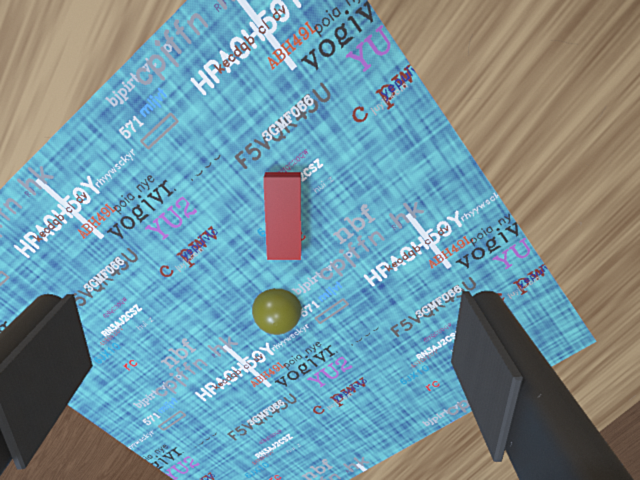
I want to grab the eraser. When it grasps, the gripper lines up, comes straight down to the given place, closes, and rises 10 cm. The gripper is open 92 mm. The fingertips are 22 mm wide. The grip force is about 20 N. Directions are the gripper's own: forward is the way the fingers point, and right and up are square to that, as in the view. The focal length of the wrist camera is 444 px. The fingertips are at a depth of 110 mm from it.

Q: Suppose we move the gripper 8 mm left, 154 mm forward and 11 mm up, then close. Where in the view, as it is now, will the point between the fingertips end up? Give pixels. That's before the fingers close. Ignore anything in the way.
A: (277, 144)

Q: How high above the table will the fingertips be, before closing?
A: 7 mm

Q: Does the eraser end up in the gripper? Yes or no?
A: No
